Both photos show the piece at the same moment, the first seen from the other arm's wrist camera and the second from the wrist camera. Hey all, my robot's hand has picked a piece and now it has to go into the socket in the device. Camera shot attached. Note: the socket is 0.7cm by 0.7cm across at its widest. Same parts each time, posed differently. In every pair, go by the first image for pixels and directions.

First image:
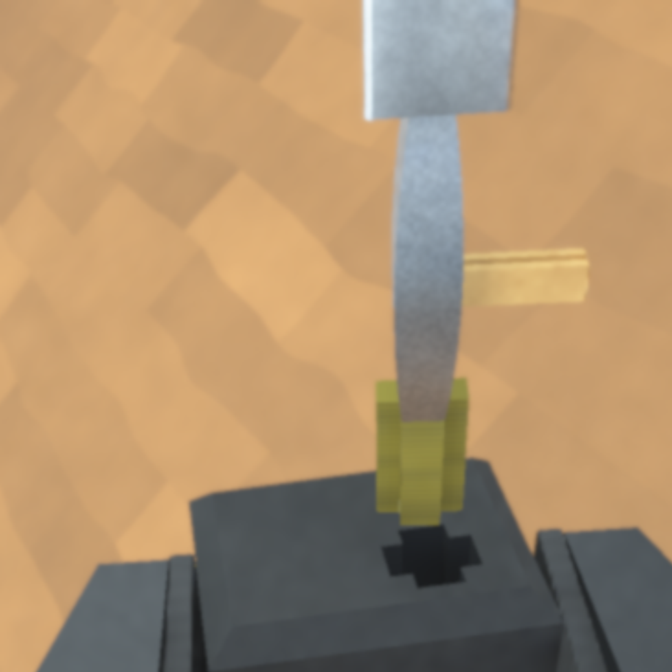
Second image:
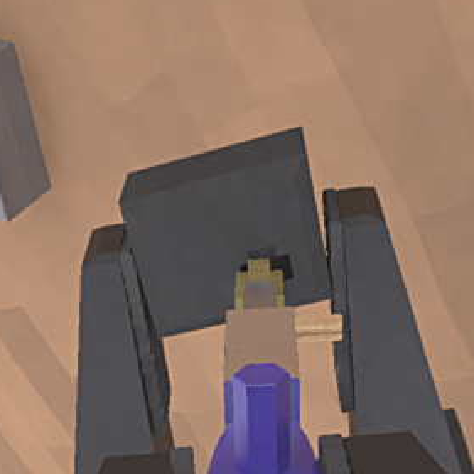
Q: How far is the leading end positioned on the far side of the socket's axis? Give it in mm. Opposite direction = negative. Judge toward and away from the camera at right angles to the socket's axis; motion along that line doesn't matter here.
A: 0.6
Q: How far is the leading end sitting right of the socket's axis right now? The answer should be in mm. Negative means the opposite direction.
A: -1.1
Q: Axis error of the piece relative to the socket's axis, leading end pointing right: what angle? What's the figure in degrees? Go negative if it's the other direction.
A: 0

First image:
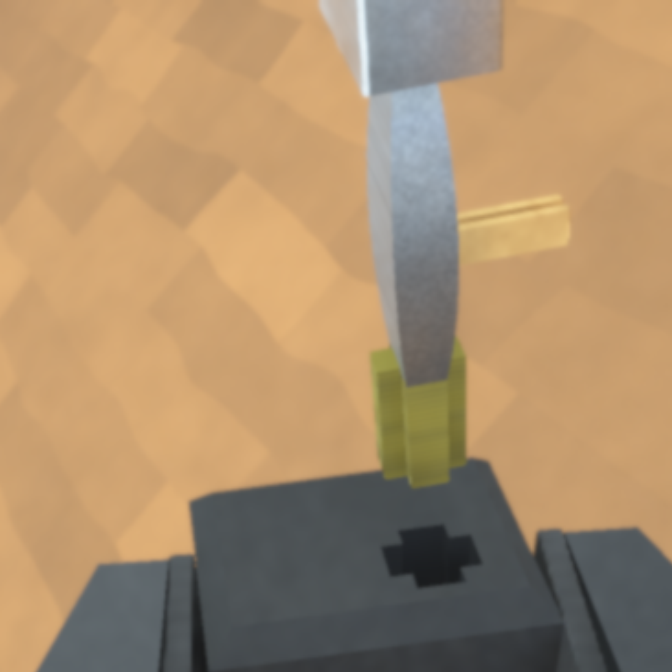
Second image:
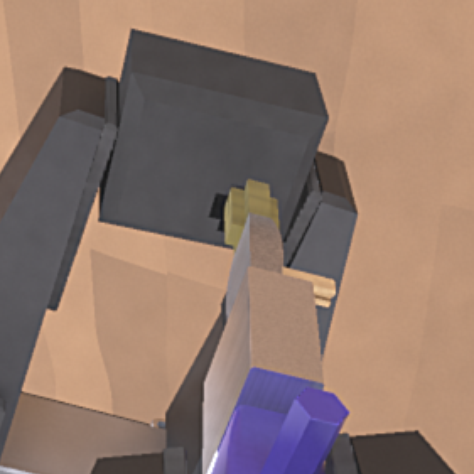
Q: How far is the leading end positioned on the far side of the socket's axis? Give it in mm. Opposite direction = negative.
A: 4.2
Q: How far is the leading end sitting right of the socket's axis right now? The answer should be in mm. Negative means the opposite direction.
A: -1.0
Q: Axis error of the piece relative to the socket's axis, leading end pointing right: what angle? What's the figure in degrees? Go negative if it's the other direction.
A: 4

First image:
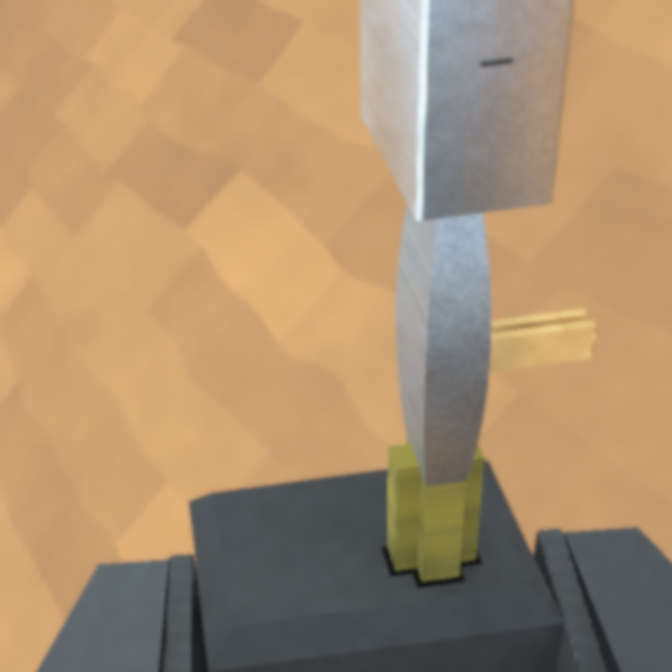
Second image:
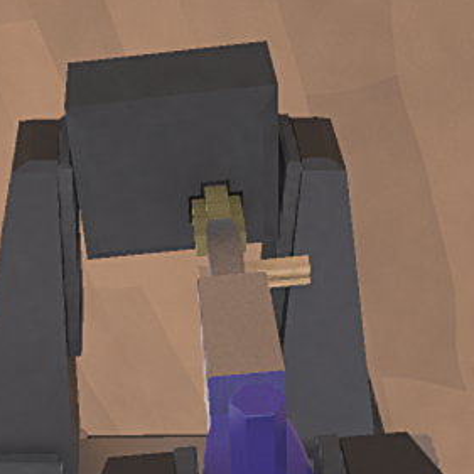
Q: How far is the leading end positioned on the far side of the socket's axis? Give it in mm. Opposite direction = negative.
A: 0.0
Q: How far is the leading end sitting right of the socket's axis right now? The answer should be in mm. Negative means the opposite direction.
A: 0.0
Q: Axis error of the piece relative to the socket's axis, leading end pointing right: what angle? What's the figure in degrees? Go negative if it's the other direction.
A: 0

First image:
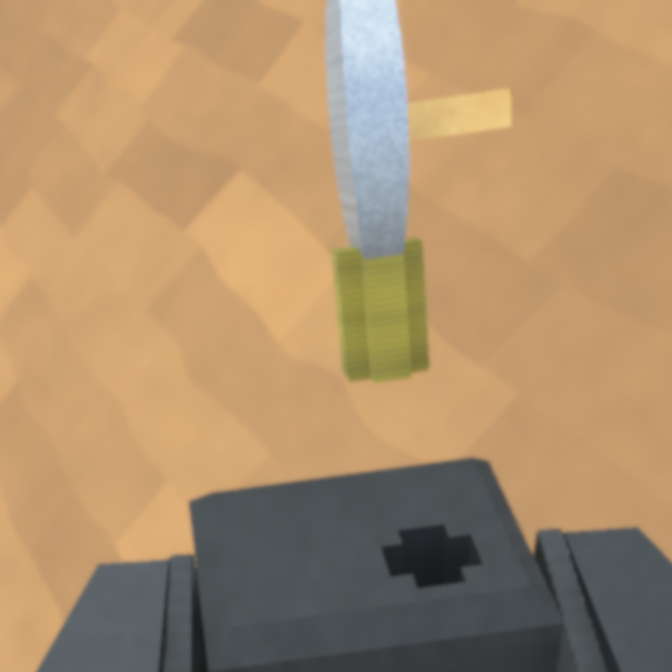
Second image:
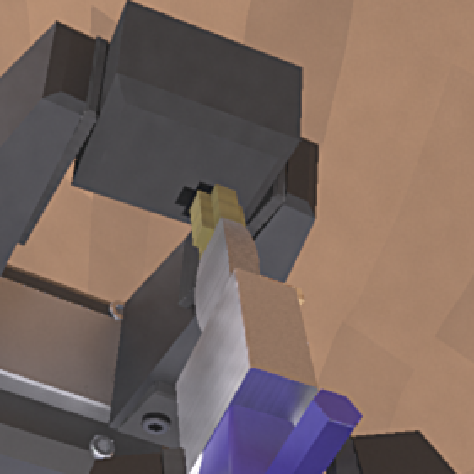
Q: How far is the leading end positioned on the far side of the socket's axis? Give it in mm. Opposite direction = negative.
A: 9.2
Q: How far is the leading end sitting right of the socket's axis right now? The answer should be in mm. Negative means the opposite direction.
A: -3.7
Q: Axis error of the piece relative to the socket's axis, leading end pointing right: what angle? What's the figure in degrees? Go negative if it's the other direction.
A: 5

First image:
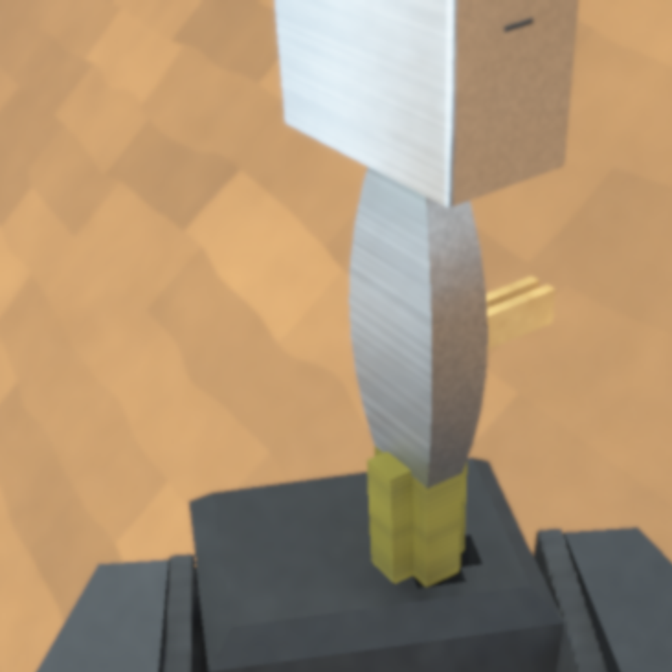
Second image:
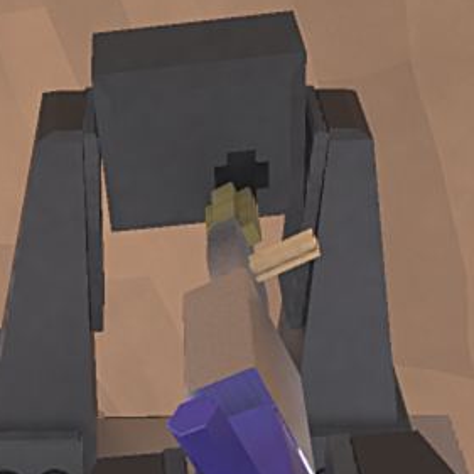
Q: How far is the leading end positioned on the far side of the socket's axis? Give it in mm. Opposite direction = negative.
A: -3.0
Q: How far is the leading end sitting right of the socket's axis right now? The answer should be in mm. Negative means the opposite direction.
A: -1.0
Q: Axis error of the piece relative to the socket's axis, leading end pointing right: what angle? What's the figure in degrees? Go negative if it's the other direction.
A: 2

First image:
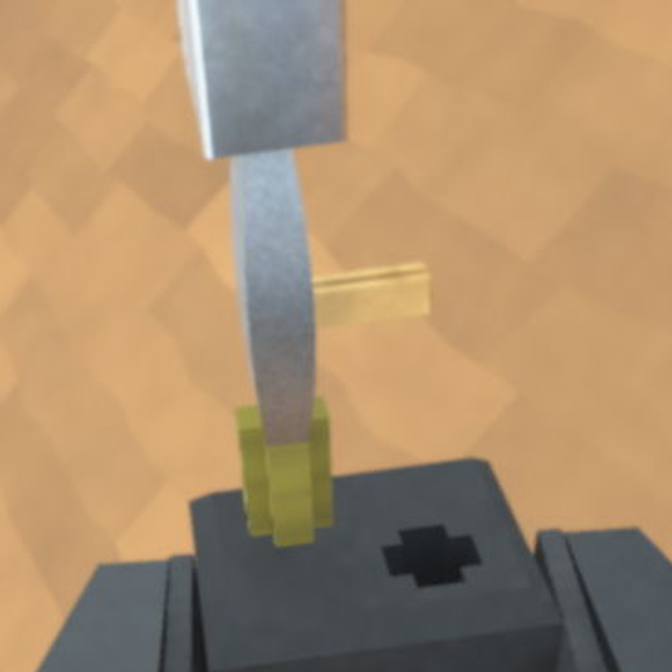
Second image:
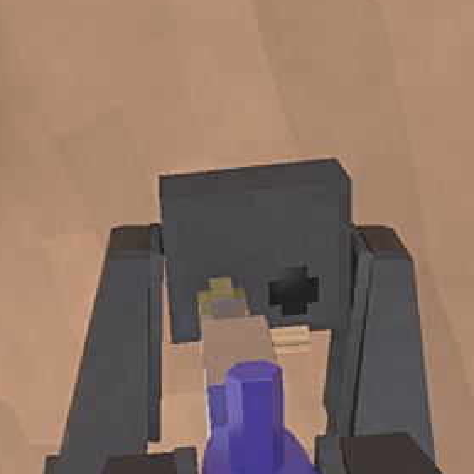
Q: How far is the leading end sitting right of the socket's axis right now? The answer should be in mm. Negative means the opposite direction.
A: -10.6
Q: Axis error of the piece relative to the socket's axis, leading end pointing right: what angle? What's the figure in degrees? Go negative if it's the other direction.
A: 0
